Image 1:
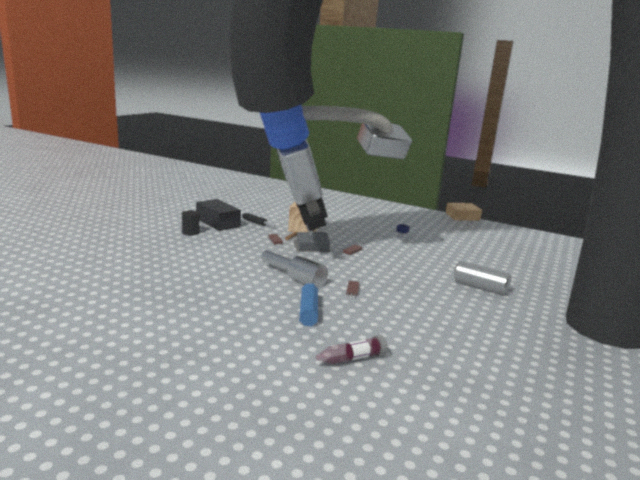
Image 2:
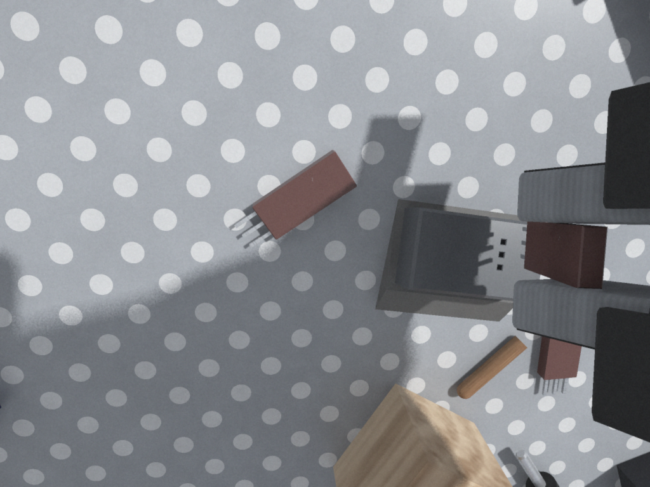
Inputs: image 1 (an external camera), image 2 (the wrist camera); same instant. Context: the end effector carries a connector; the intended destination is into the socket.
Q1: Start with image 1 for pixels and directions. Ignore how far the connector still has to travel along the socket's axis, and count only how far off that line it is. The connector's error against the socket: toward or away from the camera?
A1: Toward
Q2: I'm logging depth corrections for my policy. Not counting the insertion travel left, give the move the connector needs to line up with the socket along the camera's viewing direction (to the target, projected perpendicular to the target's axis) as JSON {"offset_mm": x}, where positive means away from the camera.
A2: {"offset_mm": 4.1}
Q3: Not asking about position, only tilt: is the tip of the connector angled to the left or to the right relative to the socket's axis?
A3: Left
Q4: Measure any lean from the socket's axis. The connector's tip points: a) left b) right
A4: a
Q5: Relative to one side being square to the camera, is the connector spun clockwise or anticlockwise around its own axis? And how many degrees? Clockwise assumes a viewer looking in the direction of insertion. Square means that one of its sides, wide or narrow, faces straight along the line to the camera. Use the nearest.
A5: Can't tell exactly from this view: somewhere between 2° clockwise and 62° anticlockwise. I'd look again from closer, or from another side.
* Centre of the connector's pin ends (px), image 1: (309,233)
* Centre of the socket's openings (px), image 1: (309,237)
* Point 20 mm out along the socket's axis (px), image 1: (311,223)
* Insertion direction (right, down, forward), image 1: [-0.12, 0.82, 0.56]
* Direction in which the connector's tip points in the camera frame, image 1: [-0.30, 0.83, 0.48]
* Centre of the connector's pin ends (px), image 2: (523,242)
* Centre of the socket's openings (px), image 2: (501,254)
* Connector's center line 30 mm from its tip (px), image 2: (580,255)
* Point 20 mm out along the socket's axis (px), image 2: (546,262)
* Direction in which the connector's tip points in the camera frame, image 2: [0.06, -0.08, 0.99]
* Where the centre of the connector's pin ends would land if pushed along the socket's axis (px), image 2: (507,240)
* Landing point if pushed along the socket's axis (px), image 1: (308,239)
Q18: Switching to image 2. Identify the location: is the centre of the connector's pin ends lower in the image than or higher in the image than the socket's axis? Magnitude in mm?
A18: Higher, 4.0 mm
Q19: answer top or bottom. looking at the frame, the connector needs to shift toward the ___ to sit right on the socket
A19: bottom
